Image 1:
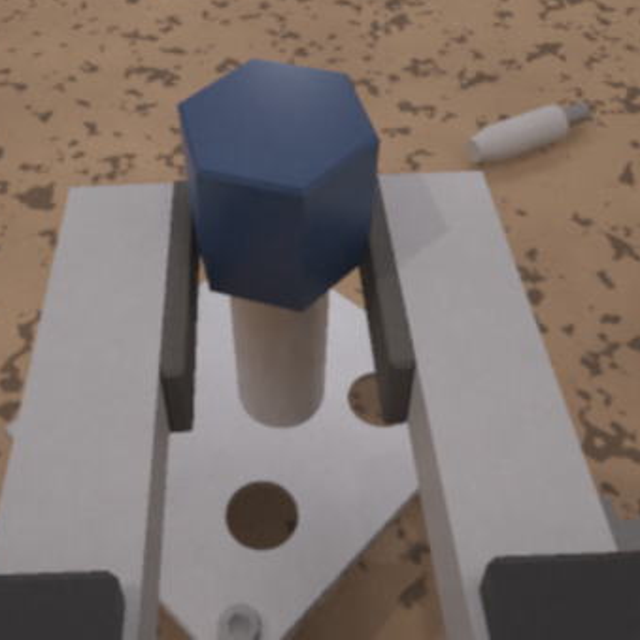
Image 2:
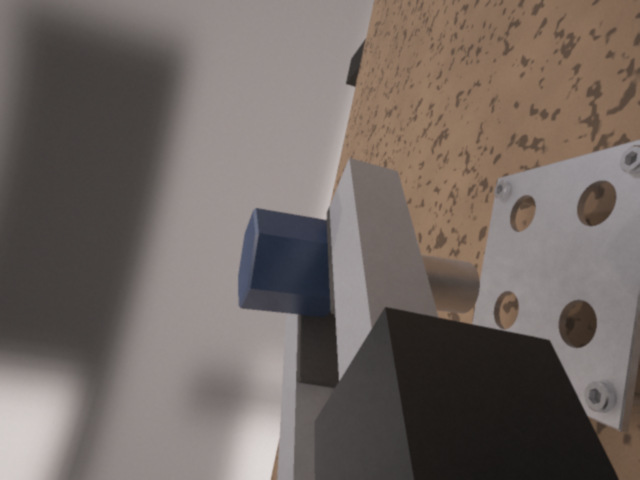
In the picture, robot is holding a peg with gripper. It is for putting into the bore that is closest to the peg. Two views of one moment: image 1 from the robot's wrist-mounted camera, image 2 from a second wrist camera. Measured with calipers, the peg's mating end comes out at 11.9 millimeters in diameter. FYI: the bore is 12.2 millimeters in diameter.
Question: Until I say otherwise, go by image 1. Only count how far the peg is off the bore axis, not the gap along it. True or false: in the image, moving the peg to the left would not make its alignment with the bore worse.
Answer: True
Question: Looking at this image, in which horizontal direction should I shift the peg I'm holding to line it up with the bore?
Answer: To the left.
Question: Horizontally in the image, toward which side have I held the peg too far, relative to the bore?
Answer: The right.
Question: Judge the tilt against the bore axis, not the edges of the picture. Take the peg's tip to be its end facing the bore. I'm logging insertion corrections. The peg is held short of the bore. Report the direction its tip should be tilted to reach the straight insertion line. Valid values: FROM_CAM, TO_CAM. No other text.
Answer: TO_CAM
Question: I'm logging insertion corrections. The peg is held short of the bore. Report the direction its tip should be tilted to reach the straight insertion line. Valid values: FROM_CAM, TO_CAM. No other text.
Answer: TO_CAM
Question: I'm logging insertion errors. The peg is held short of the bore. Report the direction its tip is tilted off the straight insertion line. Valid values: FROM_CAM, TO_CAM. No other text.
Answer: FROM_CAM
